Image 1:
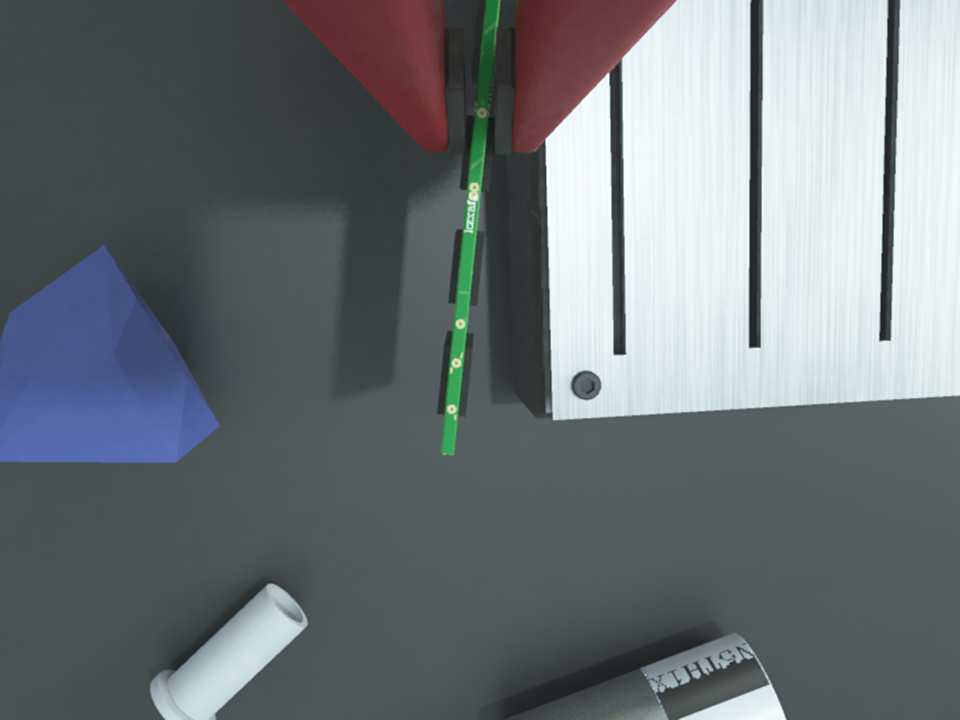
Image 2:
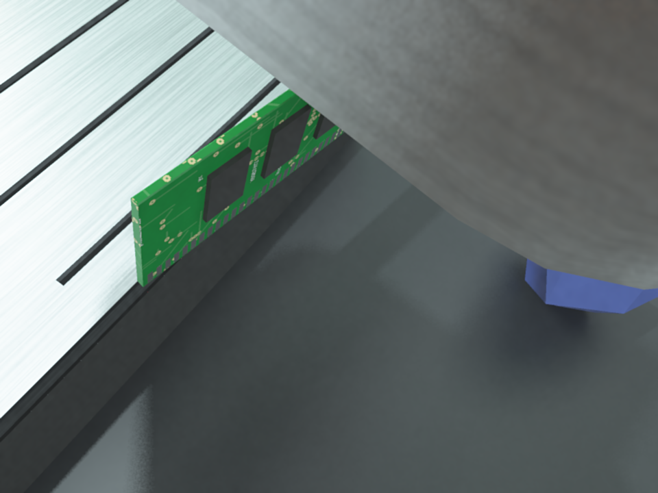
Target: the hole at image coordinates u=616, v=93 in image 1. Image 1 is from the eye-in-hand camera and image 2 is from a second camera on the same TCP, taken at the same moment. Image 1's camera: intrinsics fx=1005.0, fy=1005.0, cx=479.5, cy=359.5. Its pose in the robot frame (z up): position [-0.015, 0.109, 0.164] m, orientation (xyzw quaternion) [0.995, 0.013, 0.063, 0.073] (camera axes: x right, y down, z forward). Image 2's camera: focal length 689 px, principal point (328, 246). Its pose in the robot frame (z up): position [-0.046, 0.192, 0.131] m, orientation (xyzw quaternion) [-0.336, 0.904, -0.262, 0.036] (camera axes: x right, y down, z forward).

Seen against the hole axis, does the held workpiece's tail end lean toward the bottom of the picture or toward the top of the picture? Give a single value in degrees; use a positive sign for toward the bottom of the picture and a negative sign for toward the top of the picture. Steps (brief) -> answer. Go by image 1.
Leading end at (481, 127)
30 mm back along its center line: (482, 108)
If it were straight, that would be at (514, 106)
The difference has a component of 2.2 px toward the bottom of the picture
At about 8.99 px/mm, that's 2.2 / 8.99 = 0.2 mm
Its tail end leans asin(0.2 / 30) = 0° that way
=> 0
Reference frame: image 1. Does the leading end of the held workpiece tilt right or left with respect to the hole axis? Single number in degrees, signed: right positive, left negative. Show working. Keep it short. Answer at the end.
Leading end at (481, 127)
30 mm back along its center line: (482, 108)
If it were straight, that would be at (514, 106)
The difference has a component of 32.4 px left
At about 8.67 px/mm, that's 32.4 / 8.67 = 3.7 mm
Its tail end leans asin(3.7 / 30) = 7° that way, so its leading end points right
=> 7
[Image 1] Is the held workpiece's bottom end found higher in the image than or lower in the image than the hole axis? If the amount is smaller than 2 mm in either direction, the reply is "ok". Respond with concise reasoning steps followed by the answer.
Leading end at (481, 127), hole at (616, 93)
Gap along the axis ≈ 10.2 mm
Pushed straight in, it lands at (473, 132)
Its miss has a component of 40.5 px toward the bottom of the picture
Scale that way ≈ 6.64 px/mm
Offset = 40.5 / 6.64 = 6.1 mm
=> lower
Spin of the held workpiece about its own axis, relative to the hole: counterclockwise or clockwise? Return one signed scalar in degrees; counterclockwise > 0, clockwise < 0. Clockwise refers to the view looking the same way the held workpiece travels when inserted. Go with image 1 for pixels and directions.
-8
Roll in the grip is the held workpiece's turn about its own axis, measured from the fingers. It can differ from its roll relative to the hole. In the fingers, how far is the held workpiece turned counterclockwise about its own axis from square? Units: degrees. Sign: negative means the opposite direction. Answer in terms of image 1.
-6
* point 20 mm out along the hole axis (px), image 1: (654, 77)
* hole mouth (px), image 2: (199, 152)
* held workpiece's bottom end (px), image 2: (298, 162)
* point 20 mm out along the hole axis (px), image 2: (194, 90)
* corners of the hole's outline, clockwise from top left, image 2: (60, 275), (301, 52), (308, 56), (68, 281)
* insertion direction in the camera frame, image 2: [-0.11, 0.50, 0.86]
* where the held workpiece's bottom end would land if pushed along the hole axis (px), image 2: (295, 190)
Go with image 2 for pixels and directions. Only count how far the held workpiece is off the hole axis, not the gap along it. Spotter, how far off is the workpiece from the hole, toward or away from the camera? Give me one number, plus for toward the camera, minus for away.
+9.6 mm
